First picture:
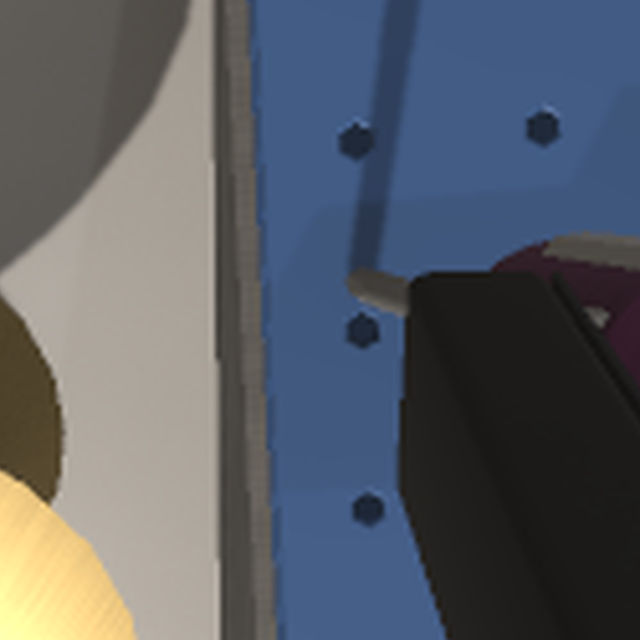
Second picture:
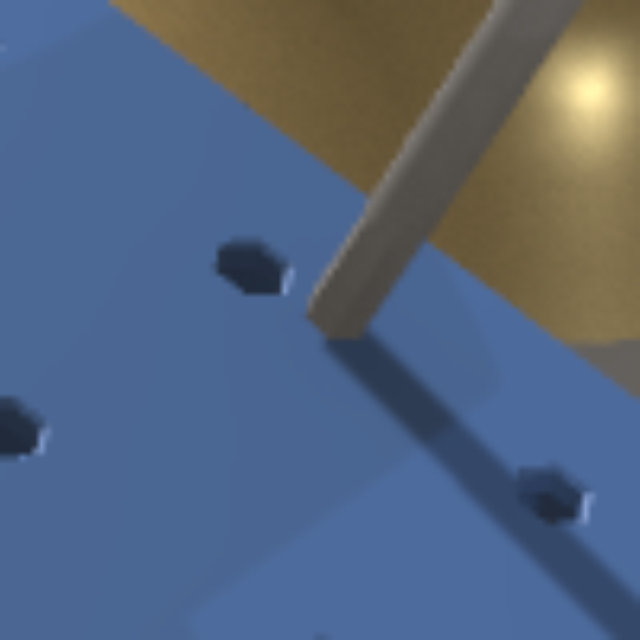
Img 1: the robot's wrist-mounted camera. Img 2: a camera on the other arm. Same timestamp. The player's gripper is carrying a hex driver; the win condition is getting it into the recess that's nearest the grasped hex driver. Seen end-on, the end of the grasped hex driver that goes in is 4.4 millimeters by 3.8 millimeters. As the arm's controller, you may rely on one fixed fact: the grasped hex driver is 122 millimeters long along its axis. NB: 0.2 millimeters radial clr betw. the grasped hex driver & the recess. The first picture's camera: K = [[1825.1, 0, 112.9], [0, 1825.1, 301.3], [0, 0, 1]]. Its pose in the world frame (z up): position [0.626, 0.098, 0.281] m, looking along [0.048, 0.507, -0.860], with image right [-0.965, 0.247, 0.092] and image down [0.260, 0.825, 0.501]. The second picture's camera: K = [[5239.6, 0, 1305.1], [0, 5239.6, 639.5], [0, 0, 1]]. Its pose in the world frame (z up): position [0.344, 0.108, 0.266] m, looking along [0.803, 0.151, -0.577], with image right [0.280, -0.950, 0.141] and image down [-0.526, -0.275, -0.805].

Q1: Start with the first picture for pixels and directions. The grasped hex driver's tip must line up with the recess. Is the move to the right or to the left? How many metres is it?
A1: 0.0006 m right
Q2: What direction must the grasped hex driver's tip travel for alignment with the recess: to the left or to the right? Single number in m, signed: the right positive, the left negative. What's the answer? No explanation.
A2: +0.0006
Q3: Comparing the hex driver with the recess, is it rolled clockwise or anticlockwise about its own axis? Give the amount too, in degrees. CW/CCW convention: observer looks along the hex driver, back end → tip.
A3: Unclear from this view: somewhere between 28° clockwise and 1° anticlockwise. A closer look or another angle would help.
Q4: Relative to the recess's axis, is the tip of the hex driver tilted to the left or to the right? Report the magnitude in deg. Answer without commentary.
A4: 1° right
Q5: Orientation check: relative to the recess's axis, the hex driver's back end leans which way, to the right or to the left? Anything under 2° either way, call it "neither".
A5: neither
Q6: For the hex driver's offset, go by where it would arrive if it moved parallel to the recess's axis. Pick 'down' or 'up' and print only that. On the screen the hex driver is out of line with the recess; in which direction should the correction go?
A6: down
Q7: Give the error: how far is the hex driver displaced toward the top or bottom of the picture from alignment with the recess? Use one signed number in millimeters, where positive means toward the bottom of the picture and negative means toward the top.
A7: -6.3 mm
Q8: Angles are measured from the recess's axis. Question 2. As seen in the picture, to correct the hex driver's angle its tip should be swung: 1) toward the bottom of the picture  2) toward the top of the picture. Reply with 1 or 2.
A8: 2
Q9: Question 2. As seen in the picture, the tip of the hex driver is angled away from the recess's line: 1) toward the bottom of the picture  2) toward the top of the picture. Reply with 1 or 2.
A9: 1
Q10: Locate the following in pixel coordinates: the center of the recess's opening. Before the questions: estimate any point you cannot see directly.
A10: (363,330)
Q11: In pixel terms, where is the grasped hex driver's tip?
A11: (360,283)
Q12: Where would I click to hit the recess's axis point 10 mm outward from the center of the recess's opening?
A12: (380,350)
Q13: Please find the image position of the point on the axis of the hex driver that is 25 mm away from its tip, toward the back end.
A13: (403,297)
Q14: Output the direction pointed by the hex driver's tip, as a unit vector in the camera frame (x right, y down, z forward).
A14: [-0.06, -0.07, 1.00]
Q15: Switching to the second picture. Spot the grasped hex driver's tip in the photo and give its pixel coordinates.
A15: (334,318)
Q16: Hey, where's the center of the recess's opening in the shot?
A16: (254,267)
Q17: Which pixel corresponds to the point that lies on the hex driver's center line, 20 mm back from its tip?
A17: (460,124)
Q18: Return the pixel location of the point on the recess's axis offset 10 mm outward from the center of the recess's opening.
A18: (294,154)
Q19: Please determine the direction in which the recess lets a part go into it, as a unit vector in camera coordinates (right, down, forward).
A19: [-0.38, 0.66, 0.64]
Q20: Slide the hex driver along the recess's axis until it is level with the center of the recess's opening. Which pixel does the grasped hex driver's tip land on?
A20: (332,323)
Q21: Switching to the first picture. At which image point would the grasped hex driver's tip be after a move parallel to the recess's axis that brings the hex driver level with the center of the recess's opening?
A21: (360,282)
